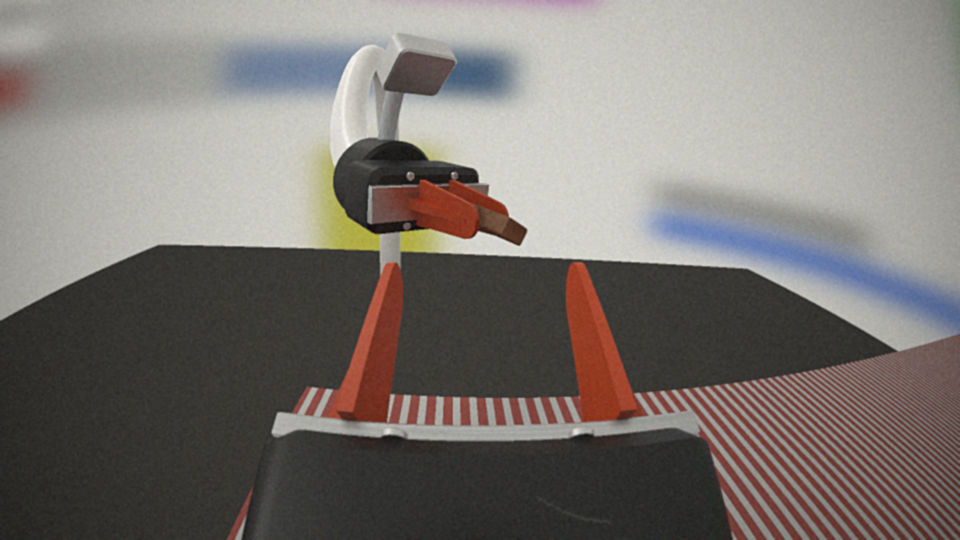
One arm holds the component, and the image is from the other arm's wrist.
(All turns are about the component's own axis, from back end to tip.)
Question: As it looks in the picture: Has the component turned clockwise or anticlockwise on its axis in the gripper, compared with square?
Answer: clockwise
